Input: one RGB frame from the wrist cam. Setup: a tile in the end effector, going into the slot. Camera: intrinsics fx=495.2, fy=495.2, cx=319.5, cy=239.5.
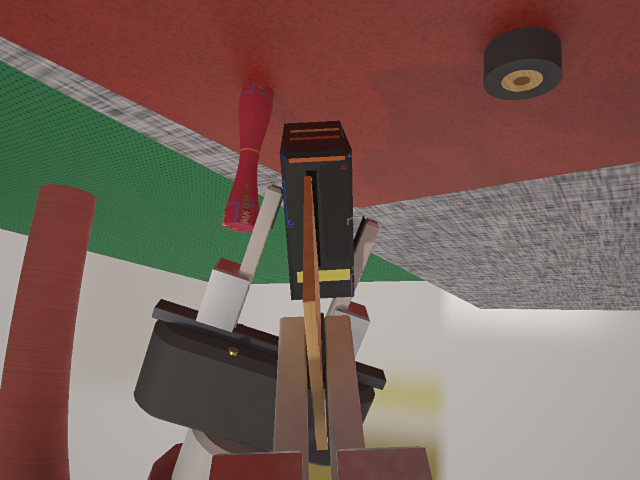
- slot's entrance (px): (313, 220)
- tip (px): (311, 226)
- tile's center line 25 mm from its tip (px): (312, 253)
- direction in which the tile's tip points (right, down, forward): [-0.03, -0.40, 0.92]
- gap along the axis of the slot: 10 mm
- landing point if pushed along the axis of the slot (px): (311, 217)
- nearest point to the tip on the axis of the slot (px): (314, 229)
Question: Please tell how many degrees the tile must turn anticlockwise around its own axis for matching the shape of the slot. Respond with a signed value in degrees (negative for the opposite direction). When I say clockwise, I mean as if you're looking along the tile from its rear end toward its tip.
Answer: -1
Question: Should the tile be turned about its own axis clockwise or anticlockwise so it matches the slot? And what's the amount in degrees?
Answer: 1 degree clockwise
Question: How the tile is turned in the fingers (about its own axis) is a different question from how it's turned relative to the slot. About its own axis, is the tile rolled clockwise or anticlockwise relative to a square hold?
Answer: anticlockwise
